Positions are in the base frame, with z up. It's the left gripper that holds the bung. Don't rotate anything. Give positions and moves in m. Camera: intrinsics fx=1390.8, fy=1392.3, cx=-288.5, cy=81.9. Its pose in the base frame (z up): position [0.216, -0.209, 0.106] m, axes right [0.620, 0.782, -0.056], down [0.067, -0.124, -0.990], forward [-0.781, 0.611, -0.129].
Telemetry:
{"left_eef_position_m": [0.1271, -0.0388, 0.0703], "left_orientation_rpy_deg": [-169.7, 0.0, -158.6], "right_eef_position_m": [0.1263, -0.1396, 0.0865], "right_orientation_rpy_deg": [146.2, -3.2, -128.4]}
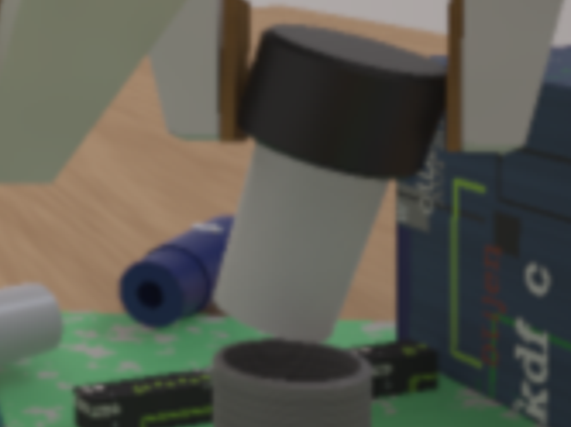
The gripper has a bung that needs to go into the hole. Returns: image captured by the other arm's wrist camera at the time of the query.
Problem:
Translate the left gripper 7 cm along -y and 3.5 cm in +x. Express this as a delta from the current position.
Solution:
[0.0350, -0.0700, 0.0000]
